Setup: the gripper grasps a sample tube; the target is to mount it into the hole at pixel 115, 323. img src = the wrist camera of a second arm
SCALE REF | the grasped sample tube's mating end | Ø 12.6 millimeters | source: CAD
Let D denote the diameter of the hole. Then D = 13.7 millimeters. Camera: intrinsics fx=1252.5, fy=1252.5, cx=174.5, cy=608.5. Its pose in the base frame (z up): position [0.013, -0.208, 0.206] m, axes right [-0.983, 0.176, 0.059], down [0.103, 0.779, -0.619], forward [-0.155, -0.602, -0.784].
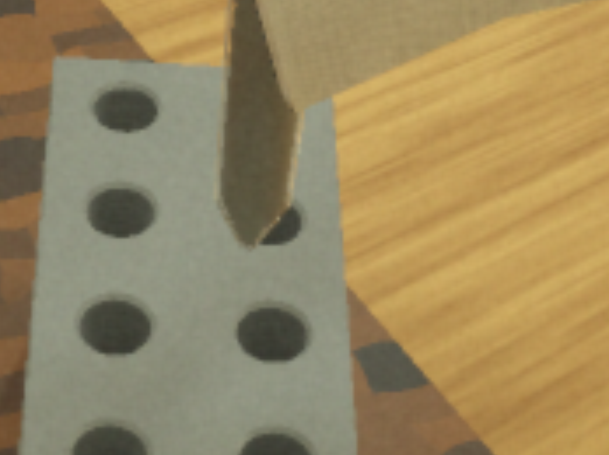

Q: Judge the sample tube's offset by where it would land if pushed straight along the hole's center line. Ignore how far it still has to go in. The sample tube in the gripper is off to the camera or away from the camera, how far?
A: To the camera, 4.1 mm.
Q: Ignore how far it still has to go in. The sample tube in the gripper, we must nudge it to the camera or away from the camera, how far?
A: Away from the camera, 4.1 mm.
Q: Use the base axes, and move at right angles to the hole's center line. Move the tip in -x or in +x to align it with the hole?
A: +x
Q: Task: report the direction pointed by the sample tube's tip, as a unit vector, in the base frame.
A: [-0.07, -0.22, -0.97]
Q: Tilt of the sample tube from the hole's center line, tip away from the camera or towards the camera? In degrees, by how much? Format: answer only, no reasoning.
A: Away, 3 degrees
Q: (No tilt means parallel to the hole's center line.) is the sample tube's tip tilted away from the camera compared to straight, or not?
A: yes
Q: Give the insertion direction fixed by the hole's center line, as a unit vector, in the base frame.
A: [-0.03, -0.17, -0.99]
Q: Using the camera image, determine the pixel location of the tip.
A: [247, 243]
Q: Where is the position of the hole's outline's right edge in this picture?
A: [151, 326]
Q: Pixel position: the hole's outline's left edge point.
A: [79, 320]
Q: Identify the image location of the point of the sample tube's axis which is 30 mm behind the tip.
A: [262, 102]
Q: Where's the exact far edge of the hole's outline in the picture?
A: [118, 296]
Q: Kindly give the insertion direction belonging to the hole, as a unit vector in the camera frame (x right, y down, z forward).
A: [-0.06, 0.47, 0.88]
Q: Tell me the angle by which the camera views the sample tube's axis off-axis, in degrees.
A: 42 degrees
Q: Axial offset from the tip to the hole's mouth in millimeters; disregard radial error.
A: 27.8 mm
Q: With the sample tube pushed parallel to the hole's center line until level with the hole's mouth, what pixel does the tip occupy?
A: [231, 350]
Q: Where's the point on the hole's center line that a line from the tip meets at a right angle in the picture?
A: [117, 213]
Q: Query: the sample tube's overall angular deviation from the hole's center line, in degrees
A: 4 degrees
